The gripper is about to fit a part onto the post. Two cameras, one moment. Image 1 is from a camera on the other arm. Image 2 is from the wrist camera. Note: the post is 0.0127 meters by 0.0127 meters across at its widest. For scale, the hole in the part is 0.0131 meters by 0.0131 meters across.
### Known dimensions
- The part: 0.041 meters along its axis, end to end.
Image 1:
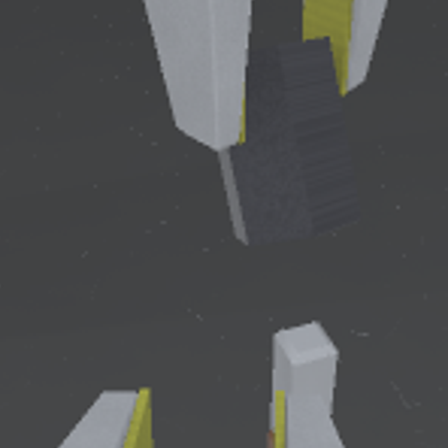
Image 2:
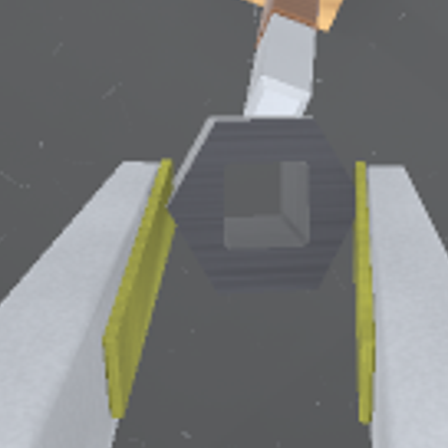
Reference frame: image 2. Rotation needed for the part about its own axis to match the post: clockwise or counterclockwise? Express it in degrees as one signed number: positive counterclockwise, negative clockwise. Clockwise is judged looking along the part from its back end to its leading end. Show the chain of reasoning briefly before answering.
Across its leading end, its midline runs from (175, 185) to (320, 180)
Matched to the post, that would run from (180, 157) to (315, 208)
So it's rolled about 22° counterclockwise
=> -22
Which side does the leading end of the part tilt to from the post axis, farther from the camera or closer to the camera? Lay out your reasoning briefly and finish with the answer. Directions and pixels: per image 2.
Leading end at (248, 183)
30 mm back along its center line: (261, 198)
If it were straight, that would be at (231, 282)
The difference has a component of 72.2 px closer to the camera
At about 4.89 px/mm, that's 72.2 / 4.89 = 14.8 mm
Its back end leans asin(14.8 / 30) = 30° that way, so its leading end points farther from the camera
=> farther
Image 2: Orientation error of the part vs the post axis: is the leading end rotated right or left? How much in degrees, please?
left, 5 degrees
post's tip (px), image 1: (306, 337)
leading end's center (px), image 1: (297, 229)
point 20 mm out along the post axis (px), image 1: (310, 277)
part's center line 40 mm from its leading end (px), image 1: (263, 53)
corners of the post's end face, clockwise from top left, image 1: (279, 329), (316, 319), (333, 345), (295, 356)
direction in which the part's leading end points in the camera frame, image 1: [0.20, 0.96, 0.21]
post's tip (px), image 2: (276, 110)
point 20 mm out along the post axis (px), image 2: (269, 155)
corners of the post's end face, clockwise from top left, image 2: (263, 83), (305, 99), (288, 135), (247, 120)
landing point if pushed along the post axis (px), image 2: (263, 100)
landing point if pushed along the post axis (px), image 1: (290, 338)
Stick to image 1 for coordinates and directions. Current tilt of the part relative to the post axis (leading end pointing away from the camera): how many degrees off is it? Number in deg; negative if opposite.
-27
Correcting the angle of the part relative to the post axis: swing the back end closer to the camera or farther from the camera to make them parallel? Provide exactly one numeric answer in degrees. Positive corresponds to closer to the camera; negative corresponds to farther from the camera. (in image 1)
+27
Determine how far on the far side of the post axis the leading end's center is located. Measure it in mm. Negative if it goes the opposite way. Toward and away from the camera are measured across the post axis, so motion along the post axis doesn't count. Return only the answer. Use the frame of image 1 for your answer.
-0.6
